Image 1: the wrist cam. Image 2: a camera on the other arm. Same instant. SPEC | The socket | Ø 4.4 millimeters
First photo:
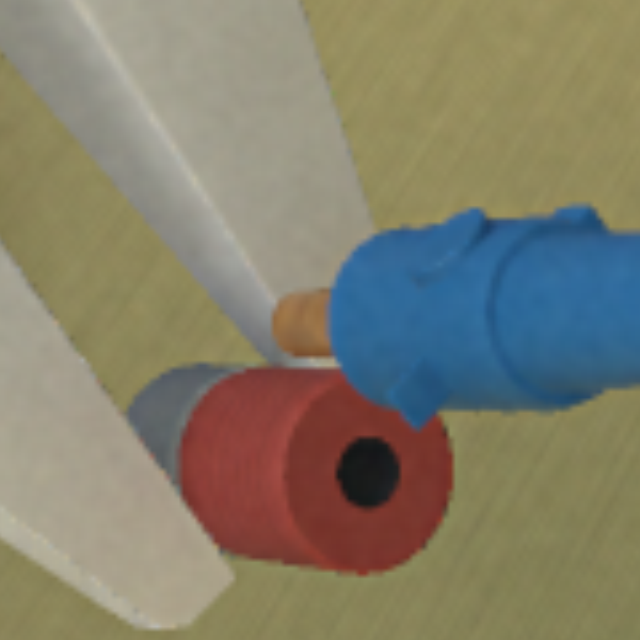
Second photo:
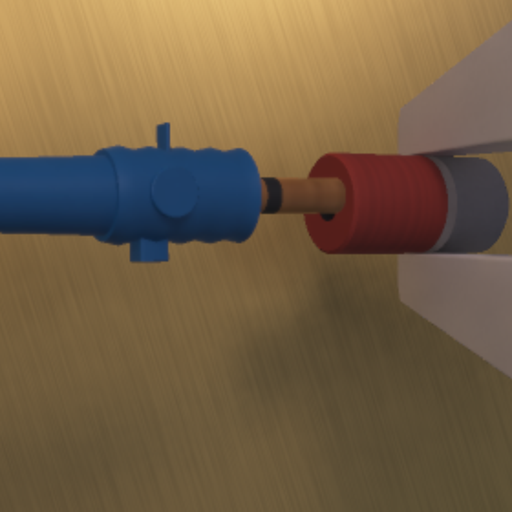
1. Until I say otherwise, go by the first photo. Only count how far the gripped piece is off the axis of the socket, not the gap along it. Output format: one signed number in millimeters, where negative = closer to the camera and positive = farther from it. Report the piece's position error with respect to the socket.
-8.8
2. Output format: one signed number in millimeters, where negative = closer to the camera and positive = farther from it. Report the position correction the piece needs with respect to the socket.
8.8
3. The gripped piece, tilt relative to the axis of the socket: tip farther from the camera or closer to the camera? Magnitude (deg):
0°
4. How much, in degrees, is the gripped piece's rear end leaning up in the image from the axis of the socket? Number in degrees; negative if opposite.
+1
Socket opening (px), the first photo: (368, 472)
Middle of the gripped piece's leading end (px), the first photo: (299, 324)
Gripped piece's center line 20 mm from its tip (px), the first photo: (483, 316)
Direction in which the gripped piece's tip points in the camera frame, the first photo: [-0.42, 0.00, 0.91]
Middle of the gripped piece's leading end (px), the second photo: (336, 195)
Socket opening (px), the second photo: (327, 203)
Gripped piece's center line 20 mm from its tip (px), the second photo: (171, 195)
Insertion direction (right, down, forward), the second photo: [0.90, 0.00, 0.43]
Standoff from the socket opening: 6.5 mm
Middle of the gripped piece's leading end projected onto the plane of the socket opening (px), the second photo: (386, 196)
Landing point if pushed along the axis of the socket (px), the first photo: (246, 323)
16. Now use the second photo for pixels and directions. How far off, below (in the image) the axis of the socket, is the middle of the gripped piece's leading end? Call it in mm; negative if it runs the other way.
-0.9
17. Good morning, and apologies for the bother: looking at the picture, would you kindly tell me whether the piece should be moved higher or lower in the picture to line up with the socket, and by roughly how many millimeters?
Lower, by 0.9 mm
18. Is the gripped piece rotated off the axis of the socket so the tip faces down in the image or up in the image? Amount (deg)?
1° up
